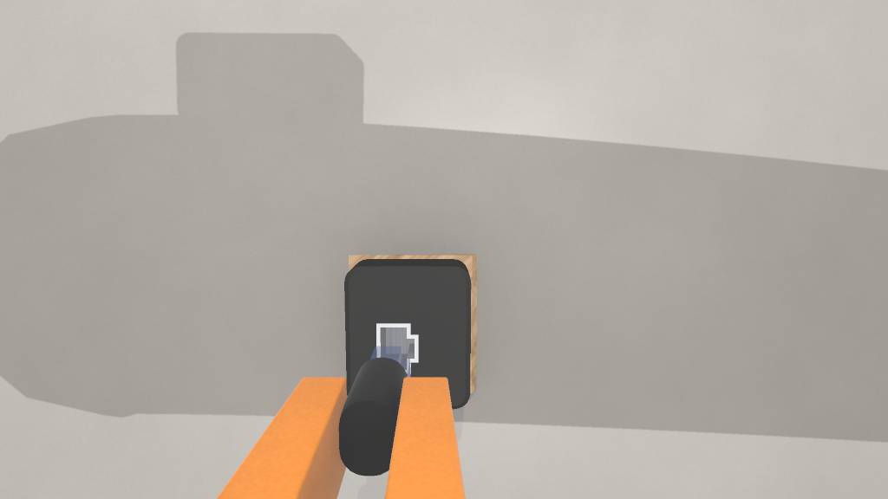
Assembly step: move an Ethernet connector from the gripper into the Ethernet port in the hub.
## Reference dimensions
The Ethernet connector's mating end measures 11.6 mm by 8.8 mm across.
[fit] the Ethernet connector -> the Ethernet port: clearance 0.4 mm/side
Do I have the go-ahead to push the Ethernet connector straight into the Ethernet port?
Yes. It's lined up and straight, so slide it straight in.
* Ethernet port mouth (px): (393, 348)
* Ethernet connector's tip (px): (388, 367)
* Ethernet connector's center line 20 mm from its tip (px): (380, 397)
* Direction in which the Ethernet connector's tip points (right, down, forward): [0.00, -0.12, 0.99]
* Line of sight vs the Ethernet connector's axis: 19°
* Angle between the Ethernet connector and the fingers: 4°
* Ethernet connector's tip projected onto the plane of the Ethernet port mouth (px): (394, 349)
